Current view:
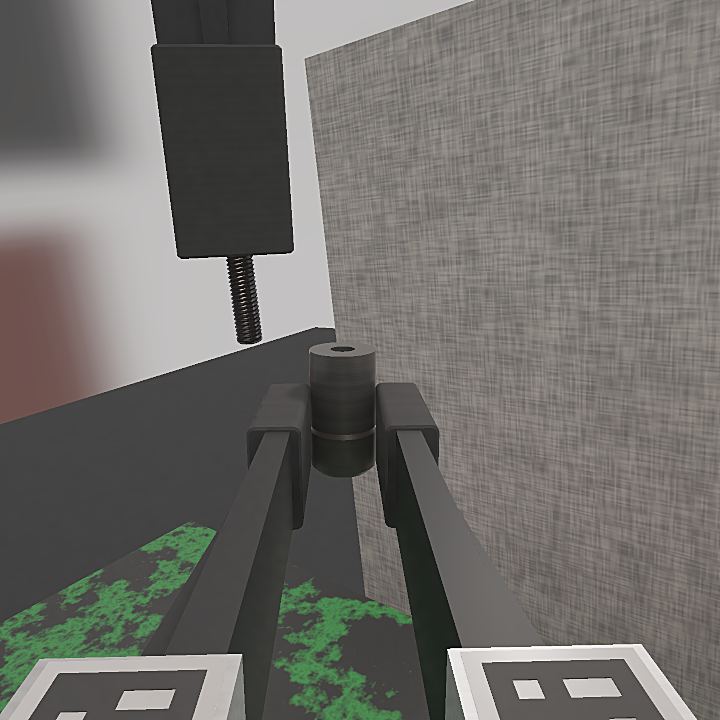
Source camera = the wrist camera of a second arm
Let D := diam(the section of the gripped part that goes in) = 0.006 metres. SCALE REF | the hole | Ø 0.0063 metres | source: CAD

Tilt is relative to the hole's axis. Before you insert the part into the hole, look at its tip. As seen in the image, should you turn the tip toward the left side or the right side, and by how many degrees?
The left side, 3 degrees
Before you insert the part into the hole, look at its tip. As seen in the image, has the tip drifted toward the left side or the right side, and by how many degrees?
The right side, 3 degrees
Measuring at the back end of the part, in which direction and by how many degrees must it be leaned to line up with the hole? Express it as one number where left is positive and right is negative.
-3°
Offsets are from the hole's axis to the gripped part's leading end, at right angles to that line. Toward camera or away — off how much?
11.0 mm toward the camera.
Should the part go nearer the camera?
No
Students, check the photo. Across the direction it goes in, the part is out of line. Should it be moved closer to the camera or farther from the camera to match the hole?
Farther
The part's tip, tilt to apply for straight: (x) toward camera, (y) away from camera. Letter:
x
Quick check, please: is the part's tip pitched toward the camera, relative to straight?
No
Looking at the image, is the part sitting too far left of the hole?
Yes
